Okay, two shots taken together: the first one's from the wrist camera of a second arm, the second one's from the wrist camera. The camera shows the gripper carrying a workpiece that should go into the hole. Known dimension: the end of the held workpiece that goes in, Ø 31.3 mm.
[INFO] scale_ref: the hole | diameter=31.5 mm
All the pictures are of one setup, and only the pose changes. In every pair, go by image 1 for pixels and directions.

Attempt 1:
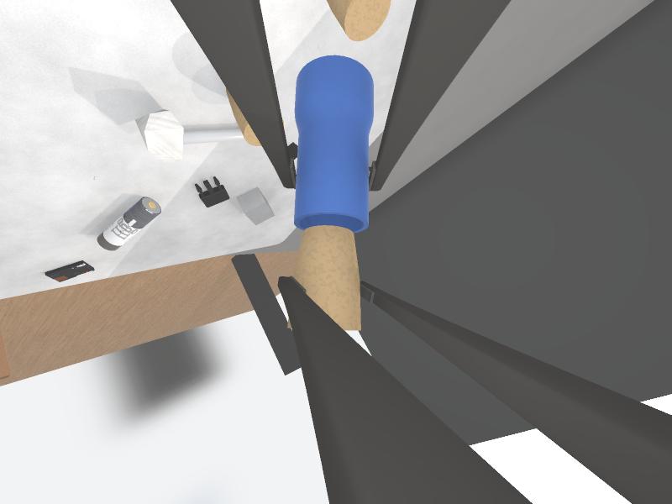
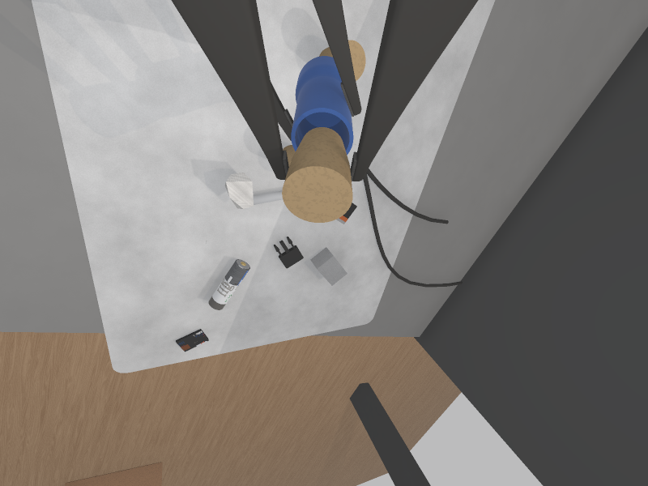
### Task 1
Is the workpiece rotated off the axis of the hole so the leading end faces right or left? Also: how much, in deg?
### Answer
Right, 1°
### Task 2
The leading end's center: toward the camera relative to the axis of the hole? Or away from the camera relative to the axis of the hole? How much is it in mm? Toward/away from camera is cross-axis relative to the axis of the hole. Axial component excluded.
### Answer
Away, 3.0 mm
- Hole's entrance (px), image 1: [331, 225]

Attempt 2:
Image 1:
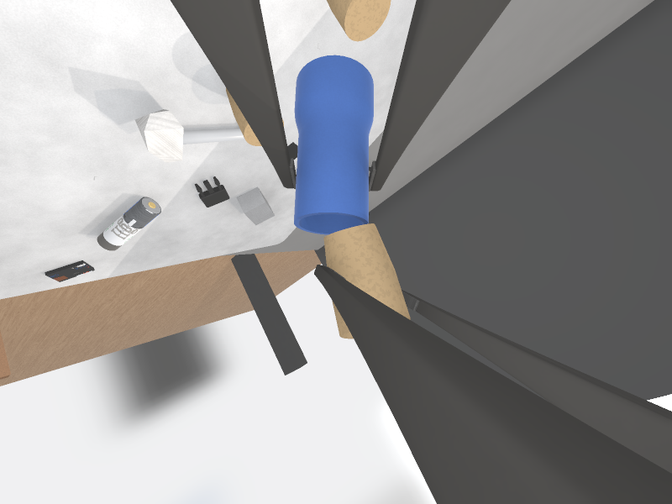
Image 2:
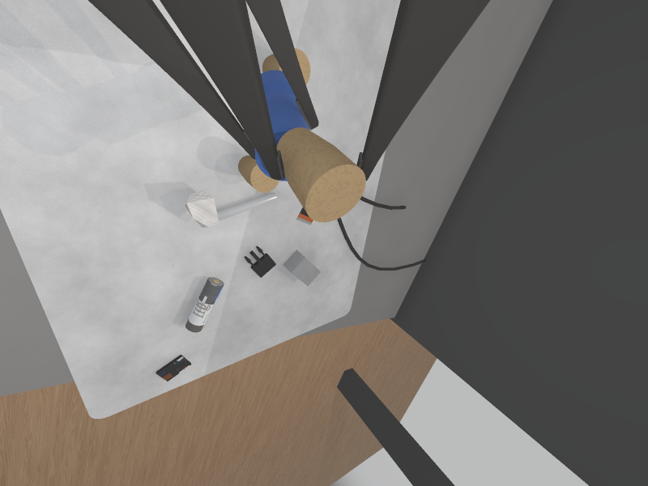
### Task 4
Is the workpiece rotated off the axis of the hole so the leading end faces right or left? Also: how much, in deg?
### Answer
Left, 16°
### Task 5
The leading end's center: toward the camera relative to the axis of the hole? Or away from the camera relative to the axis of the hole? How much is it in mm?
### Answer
Toward, 3.3 mm
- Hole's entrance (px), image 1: [331, 225]
